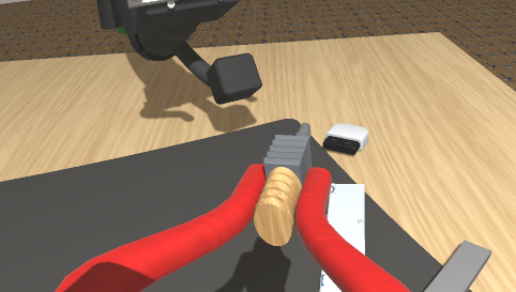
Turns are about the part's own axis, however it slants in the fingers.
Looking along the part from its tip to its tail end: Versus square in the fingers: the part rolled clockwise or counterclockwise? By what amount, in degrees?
0°
